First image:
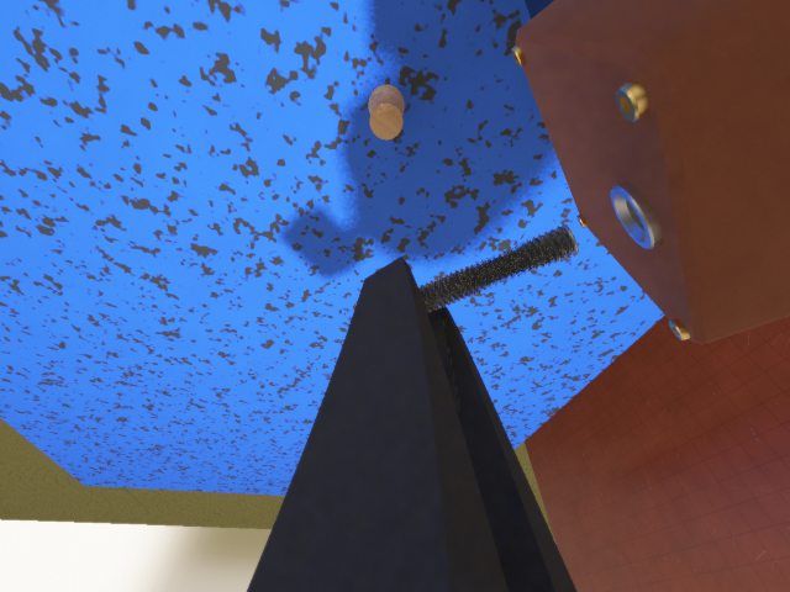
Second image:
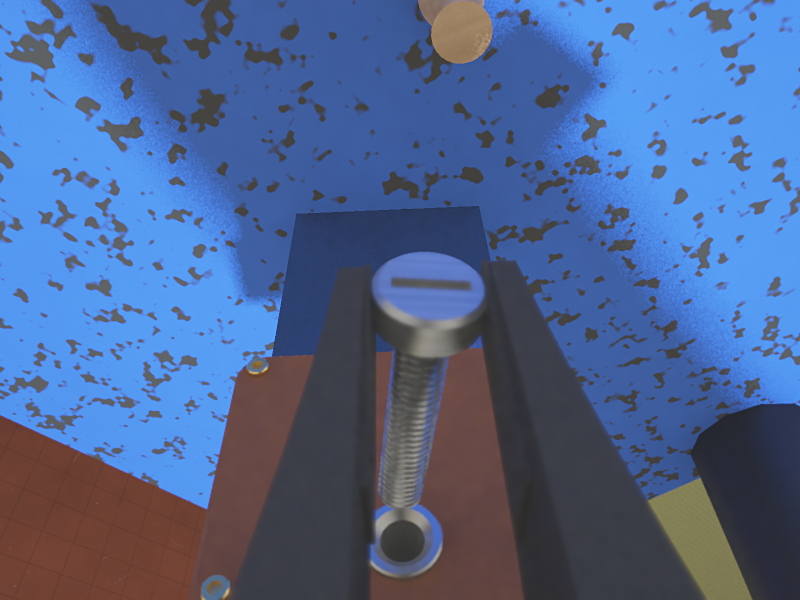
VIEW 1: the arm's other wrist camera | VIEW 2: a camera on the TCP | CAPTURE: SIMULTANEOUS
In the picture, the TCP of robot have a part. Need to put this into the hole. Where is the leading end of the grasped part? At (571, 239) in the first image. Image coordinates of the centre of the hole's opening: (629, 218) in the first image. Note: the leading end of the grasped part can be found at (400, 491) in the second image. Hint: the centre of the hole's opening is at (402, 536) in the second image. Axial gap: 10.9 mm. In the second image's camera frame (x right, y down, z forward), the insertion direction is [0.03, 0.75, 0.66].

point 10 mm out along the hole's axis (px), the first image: (580, 243)
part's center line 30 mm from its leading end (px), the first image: (449, 289)
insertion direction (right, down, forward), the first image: [0.80, -0.45, -0.39]
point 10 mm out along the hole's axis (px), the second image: (400, 506)
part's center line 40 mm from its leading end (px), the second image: (425, 326)
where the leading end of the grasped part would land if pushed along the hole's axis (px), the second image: (402, 523)
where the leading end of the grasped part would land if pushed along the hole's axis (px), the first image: (623, 212)
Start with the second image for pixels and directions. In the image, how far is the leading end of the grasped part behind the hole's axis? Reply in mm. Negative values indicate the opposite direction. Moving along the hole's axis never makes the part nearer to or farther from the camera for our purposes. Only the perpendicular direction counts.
+2.5
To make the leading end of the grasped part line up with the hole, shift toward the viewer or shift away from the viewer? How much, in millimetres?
toward, 2.5 mm
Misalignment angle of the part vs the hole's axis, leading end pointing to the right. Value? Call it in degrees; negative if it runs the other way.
-6.8
